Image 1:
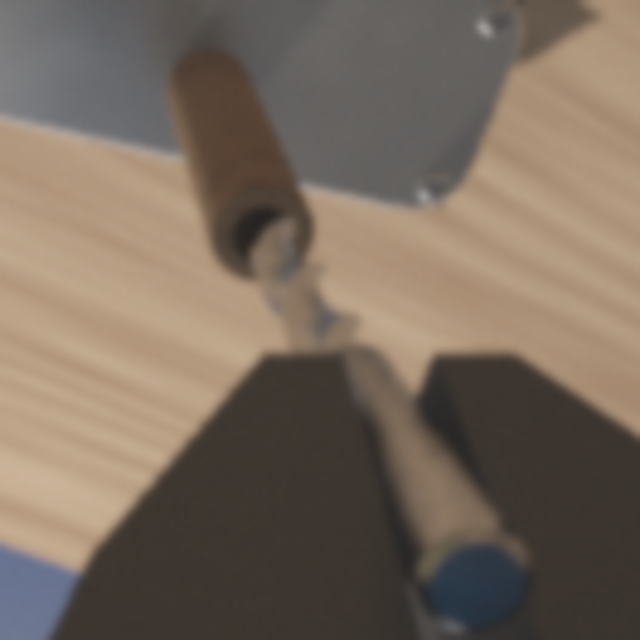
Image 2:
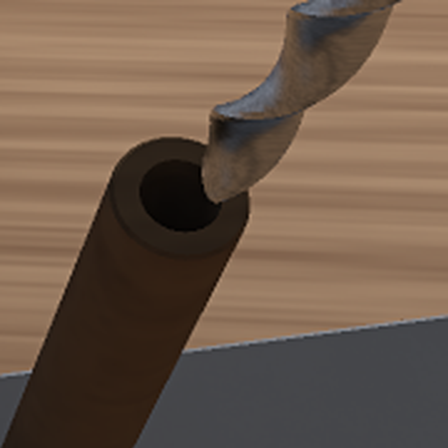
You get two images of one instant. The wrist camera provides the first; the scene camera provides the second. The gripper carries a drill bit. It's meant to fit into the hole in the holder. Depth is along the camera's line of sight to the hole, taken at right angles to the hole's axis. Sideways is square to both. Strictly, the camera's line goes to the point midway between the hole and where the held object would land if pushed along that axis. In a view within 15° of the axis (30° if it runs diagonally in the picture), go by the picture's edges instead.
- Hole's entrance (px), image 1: (262, 235)
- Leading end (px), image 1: (272, 245)
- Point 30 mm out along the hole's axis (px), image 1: (304, 350)
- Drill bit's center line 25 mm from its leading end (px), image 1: (310, 308)
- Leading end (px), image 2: (220, 165)
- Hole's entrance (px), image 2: (180, 195)
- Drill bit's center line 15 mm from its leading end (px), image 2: (281, 91)
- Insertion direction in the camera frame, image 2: [-0.09, 0.38, 0.92]
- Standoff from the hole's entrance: 8.7 mm
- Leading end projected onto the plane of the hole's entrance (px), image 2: (196, 216)
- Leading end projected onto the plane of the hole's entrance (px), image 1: (261, 216)
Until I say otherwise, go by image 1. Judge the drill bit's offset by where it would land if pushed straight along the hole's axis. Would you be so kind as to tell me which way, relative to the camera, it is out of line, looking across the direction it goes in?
Toward the camera
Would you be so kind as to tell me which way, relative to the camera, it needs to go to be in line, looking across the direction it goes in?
Away from the camera
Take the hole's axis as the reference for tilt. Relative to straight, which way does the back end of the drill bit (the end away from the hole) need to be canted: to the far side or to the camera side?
Far side
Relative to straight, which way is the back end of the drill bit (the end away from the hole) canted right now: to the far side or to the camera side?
Camera side
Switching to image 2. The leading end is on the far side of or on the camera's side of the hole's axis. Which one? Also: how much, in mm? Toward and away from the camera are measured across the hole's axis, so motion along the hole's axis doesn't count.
1.4 mm to the camera's side
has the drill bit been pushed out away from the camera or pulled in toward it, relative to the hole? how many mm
pulled in toward the camera, 1.4 mm
